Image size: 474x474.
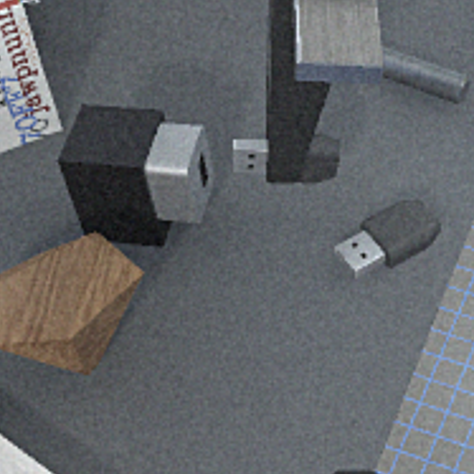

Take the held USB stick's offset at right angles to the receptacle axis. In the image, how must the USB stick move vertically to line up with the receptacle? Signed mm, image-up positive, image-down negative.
-6 mm
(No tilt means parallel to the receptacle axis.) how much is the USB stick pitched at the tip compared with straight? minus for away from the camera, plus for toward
+16.0°
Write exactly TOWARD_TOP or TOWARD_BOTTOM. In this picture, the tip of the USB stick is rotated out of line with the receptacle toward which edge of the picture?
TOWARD_BOTTOM
